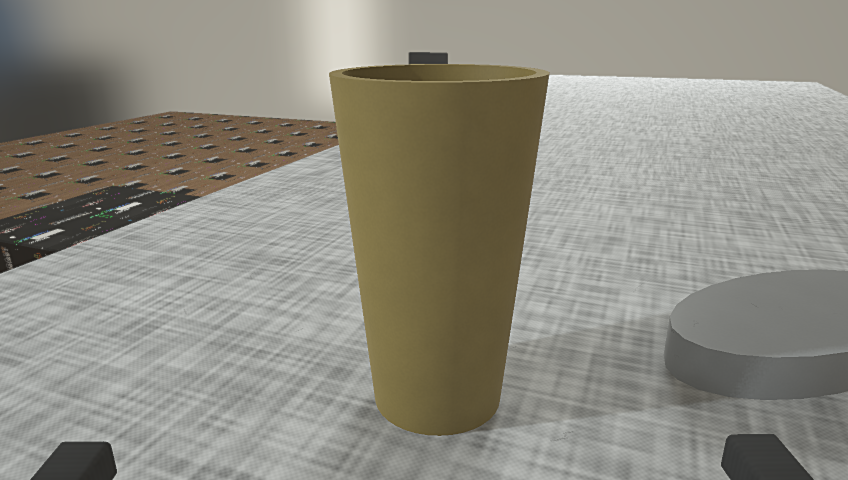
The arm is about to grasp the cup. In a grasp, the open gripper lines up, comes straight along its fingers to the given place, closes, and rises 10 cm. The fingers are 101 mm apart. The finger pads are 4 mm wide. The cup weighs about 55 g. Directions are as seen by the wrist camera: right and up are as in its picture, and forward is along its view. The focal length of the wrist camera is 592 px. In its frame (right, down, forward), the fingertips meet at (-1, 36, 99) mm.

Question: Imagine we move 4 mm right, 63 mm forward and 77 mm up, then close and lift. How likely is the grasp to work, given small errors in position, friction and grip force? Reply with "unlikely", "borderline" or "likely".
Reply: likely
